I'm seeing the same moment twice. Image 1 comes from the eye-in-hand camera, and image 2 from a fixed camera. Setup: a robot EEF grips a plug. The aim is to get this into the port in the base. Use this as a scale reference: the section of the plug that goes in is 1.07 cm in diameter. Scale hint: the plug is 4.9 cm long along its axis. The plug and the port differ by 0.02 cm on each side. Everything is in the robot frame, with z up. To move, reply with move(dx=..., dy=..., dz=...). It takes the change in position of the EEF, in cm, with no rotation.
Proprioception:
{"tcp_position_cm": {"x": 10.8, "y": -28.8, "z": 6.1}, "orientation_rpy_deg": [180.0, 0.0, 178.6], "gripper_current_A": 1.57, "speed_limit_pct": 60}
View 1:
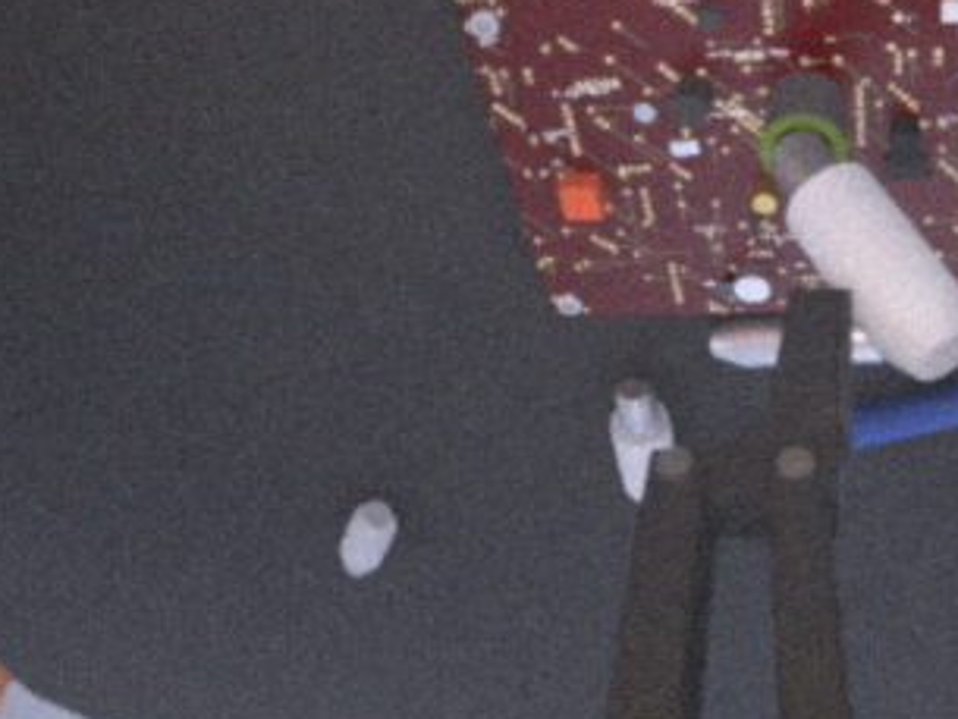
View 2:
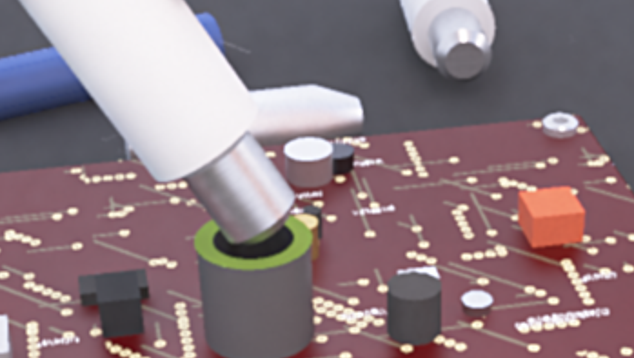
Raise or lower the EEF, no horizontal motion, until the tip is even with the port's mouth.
move(dx=0.0, dy=0.0, dz=-0.4)
